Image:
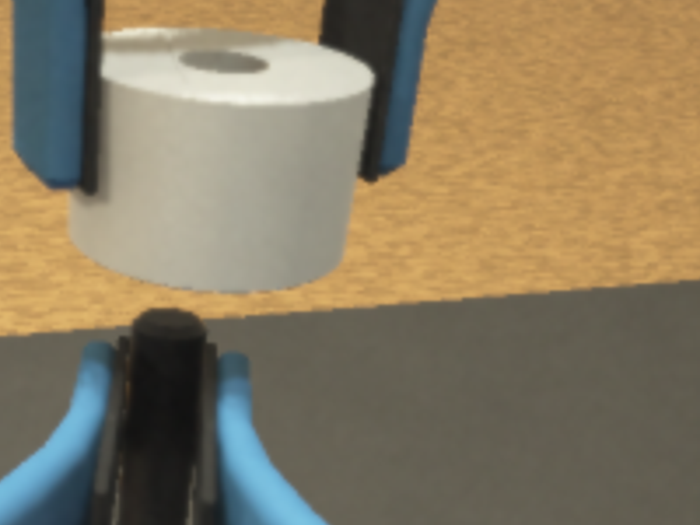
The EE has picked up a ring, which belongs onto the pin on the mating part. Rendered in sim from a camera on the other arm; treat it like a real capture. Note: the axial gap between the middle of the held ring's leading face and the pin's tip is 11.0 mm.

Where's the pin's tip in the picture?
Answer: (170, 316)

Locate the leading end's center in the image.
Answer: (205, 237)

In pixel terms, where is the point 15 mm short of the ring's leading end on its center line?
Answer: (217, 117)

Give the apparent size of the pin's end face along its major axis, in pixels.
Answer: 58

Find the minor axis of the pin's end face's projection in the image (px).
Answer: 19

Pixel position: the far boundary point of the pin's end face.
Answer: (171, 307)

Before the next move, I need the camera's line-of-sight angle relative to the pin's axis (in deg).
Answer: 71.2

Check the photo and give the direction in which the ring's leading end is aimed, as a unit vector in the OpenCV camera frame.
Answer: [-0.07, 0.84, 0.53]

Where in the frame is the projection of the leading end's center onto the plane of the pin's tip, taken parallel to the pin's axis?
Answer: (197, 320)

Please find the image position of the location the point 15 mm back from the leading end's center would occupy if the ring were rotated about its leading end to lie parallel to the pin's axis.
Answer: (218, 115)

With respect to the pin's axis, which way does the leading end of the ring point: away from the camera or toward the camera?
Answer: Away

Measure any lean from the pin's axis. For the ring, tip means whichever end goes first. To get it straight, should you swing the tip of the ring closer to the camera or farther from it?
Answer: closer
